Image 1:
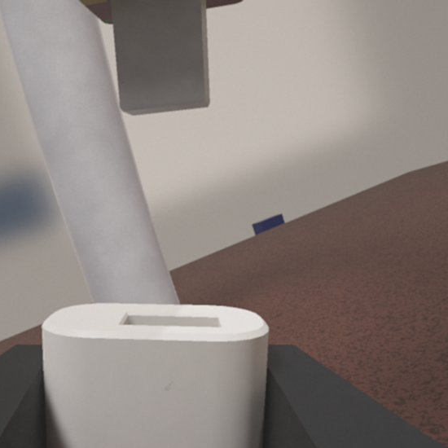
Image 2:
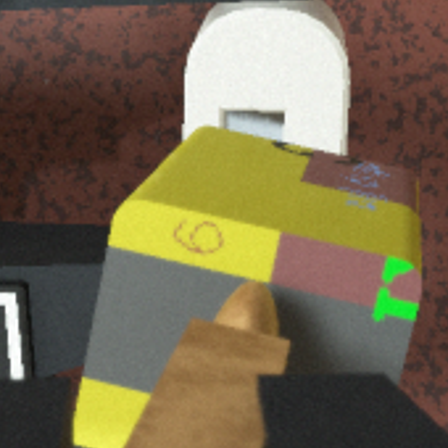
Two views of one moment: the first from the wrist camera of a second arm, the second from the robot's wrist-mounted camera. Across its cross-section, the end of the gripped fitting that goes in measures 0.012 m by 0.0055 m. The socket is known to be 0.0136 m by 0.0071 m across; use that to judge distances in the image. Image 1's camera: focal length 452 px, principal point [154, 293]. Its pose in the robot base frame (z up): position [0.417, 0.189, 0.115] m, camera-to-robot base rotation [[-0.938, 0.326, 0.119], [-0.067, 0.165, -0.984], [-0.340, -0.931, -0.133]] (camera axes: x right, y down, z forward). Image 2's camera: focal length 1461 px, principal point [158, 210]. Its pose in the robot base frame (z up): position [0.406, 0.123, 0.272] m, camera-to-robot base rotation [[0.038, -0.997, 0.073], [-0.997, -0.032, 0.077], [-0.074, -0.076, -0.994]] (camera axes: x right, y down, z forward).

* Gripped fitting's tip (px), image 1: [165, 109]
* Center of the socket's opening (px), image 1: [172, 319]
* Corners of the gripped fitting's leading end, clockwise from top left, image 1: [122, 111], [203, 102], [208, 107], [133, 115]
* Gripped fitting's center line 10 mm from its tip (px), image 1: [161, 31]
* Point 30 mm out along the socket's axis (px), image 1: [175, 96]
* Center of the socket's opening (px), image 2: [251, 169]
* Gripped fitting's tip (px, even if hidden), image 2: [292, 231]
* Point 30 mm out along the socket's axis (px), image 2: [240, 246]
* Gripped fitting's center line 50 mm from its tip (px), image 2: [232, 399]
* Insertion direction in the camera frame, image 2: [0.10, -0.28, 0.96]
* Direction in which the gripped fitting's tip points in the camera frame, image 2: [0.16, -0.20, 0.97]
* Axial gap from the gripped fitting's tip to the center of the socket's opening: 29.5 mm
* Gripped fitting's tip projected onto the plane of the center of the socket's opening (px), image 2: [294, 158]
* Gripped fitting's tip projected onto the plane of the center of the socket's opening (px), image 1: [163, 311]
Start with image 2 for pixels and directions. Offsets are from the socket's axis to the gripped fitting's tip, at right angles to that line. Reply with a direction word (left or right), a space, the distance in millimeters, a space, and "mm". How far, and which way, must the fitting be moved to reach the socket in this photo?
left 5.0 mm
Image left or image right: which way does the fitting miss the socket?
Image right
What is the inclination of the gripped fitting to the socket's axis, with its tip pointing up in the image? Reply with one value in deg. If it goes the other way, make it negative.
-4
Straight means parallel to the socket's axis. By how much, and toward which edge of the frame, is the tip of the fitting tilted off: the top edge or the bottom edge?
4° toward the bottom edge
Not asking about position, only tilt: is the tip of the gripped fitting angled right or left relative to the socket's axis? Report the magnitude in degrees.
Right, 4°
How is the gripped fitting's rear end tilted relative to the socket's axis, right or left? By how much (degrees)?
Left, 4°
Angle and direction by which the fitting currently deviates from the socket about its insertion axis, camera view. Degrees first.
10° clockwise
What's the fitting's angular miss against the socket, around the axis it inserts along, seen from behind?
10 degrees clockwise
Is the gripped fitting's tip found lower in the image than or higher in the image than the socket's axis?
Higher
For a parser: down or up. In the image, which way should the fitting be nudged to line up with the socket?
down
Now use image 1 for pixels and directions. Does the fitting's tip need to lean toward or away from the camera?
It needs to lean toward the camera.
